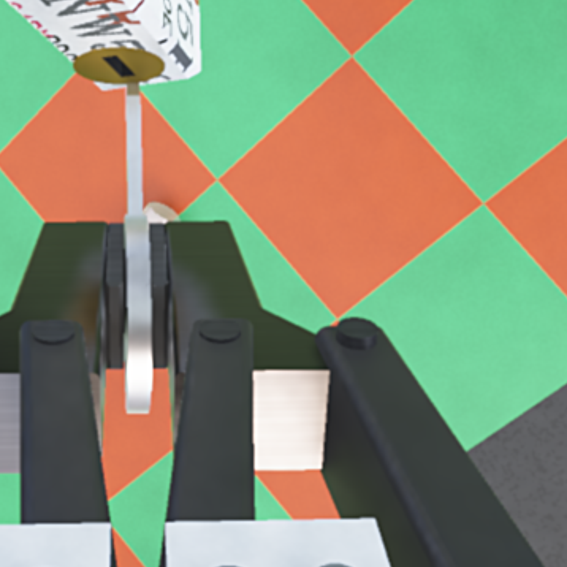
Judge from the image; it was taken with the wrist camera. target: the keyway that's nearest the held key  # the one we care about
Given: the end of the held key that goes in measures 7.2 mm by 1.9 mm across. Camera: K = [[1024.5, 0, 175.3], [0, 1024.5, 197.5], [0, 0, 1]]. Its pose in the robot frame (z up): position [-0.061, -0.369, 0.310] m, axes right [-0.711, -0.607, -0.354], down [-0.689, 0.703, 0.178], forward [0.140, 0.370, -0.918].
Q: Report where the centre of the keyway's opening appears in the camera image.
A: [119, 66]
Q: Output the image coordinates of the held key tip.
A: [132, 86]
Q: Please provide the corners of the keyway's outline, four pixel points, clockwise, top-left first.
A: [101, 57], [116, 54], [136, 75], [121, 77]
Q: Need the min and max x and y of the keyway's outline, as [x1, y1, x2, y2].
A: [101, 54, 136, 77]
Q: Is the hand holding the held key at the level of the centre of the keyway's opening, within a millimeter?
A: yes
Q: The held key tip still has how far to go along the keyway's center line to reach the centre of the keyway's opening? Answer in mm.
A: 0 mm
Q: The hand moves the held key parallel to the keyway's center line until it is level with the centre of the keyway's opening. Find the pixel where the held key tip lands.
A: [132, 85]
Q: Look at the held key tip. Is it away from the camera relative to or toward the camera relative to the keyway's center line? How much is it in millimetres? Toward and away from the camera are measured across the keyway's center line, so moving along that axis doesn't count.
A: 7 mm away
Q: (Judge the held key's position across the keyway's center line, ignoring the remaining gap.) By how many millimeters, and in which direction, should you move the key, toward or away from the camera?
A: 7 mm toward the camera
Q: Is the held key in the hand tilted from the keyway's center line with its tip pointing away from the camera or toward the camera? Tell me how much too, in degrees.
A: 0°
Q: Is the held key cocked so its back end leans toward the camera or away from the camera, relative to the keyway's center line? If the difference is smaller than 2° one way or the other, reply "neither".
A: neither
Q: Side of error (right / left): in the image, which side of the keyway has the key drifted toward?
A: Right
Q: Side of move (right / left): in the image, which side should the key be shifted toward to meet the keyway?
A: Left
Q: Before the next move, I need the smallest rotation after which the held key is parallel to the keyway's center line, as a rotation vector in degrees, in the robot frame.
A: [0, 1, 0]
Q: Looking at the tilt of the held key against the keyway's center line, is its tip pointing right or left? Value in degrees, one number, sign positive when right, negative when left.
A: -1
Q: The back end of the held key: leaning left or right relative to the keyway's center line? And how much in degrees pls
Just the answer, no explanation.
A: 1° right
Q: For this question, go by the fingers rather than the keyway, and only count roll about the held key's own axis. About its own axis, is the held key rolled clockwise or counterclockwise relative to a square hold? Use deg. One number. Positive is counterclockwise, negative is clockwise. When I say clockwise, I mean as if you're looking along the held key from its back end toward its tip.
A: -2
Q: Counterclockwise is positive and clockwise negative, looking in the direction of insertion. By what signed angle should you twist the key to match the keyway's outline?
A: +22°
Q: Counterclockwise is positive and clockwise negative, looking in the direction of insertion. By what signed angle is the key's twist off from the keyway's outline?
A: -22°
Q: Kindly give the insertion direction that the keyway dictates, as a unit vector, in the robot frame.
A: [0.71, -0.56, -0.42]
